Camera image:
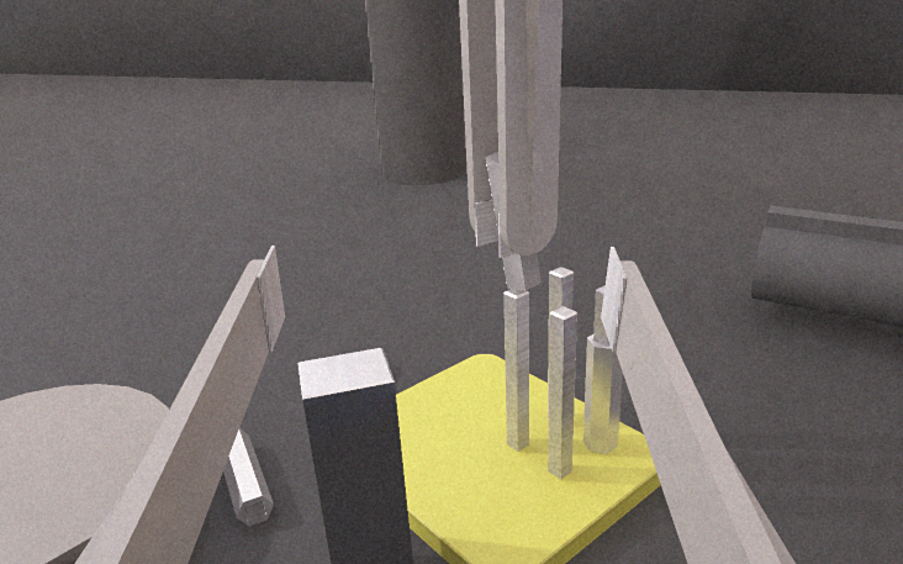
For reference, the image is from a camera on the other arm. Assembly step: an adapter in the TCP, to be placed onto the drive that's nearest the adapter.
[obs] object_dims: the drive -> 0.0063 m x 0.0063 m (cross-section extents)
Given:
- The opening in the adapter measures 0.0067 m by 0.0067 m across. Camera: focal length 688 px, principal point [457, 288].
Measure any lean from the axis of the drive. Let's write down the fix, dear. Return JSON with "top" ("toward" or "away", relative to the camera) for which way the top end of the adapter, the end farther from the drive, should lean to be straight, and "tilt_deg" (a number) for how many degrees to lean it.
{"top": "away", "tilt_deg": 8}
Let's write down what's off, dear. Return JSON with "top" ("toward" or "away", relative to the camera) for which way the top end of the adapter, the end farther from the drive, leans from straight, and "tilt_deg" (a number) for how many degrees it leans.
{"top": "toward", "tilt_deg": 8}
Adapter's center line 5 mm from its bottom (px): [521, 268]
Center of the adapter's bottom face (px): [523, 281]
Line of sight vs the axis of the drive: 64°
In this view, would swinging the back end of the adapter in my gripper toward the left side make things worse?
Yes
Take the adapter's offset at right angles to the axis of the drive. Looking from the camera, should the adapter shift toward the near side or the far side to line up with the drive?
Near side
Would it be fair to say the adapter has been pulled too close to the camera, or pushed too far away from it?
pushed
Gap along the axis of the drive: 0.002 m
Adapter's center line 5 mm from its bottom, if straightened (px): [523, 267]
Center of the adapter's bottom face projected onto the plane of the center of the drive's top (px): [523, 287]
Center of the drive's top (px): [516, 291]
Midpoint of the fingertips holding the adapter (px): [513, 244]
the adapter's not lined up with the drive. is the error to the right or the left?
to the right
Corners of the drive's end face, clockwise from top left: [505, 291], [516, 286], [527, 291], [516, 296]
